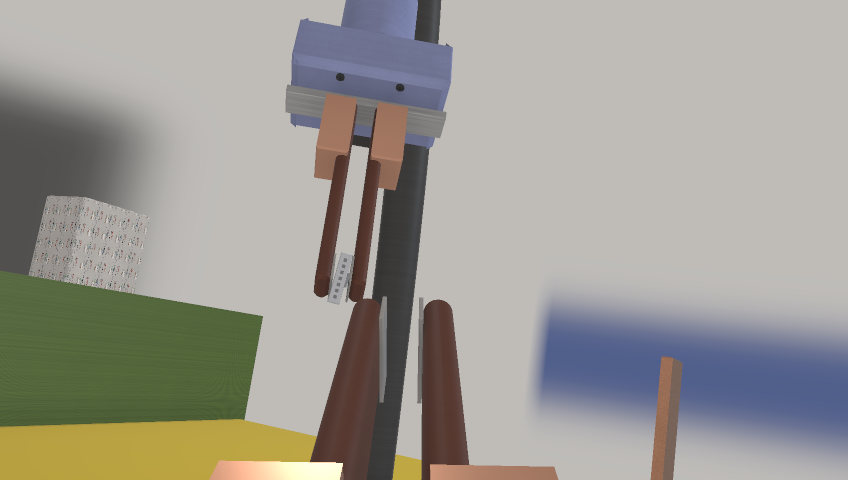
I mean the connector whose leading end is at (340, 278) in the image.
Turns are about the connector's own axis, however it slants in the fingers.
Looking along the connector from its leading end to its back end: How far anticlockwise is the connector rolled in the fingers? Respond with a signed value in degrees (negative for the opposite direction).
-7

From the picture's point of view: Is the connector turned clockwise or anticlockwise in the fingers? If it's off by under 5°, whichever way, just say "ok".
Clockwise
